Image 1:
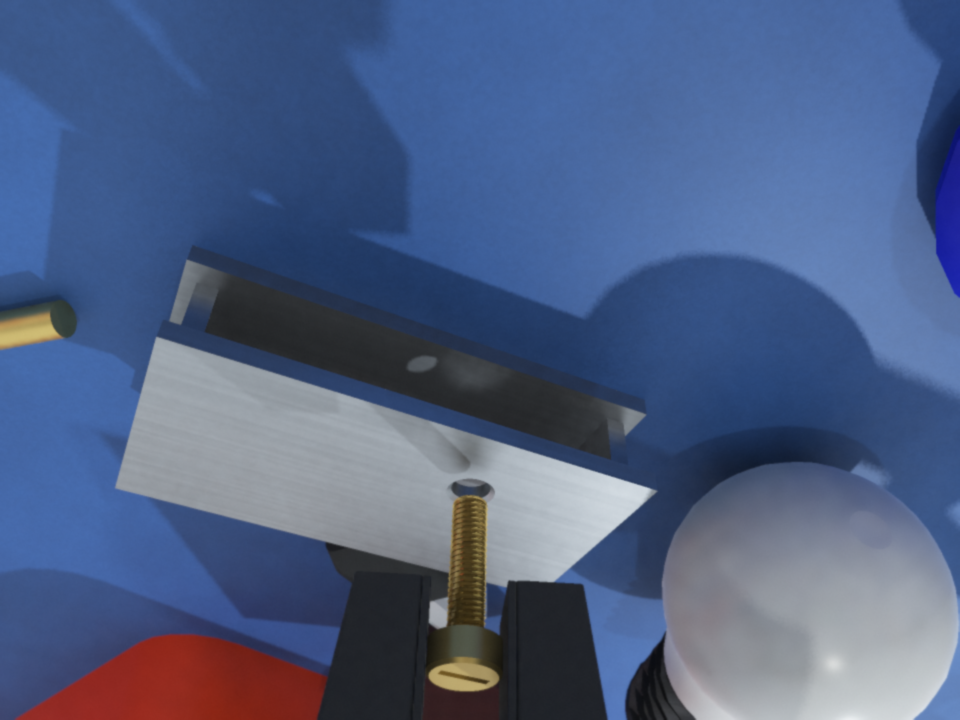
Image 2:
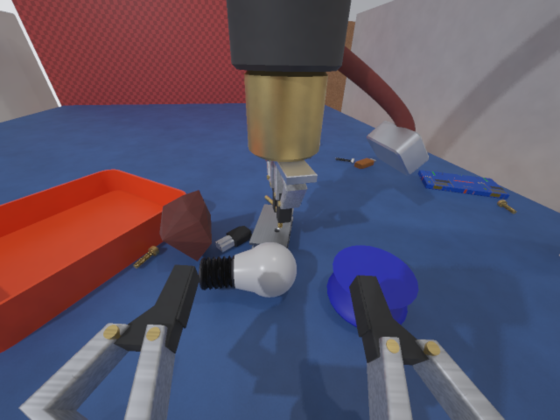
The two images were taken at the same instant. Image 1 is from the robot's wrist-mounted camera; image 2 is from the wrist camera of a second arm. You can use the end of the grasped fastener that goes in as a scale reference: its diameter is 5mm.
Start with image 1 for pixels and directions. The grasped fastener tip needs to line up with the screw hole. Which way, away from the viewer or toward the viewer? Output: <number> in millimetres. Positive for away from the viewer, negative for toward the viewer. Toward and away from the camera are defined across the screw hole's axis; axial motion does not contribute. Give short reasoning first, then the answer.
Image 1: tip at (470, 503), screw hole at (470, 492)
Image 2: tip at (280, 226), screw hole at (277, 230)
Let g be the gap along the axis, d the offset away from image 1's camera, and s the offset to the right in image 1
s ≈ 0.0 mm
In image 1 it looks 1.6 mm out along the axis: 0.83 g + 0.55 d = 1.6
In image 2 it looks 2.9 mm across the axis (right is positive): -0.96 d + 0.26 s = 2.9
Solving: g = 3.9 mm, d = -3.0 mm
Answer: 3.0

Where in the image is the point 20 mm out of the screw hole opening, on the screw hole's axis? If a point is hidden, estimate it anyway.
(465, 622)

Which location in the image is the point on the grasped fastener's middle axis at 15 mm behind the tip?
(466, 603)

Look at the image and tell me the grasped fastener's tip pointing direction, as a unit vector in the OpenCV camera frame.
[0.03, -0.73, 0.68]

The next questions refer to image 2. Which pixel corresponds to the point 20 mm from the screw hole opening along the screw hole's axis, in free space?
(277, 214)

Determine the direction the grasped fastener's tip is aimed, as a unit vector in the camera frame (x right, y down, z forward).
[-0.01, 0.83, 0.55]

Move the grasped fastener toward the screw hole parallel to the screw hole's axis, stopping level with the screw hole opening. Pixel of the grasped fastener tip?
(279, 229)

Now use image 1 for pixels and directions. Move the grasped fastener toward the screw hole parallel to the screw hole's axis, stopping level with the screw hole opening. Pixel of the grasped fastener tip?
(471, 480)

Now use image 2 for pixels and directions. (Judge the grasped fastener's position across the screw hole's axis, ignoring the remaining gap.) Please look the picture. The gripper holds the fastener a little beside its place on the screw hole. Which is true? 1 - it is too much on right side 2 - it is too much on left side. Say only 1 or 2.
1

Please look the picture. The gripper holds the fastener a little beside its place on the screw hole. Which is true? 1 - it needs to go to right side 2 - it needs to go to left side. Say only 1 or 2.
2
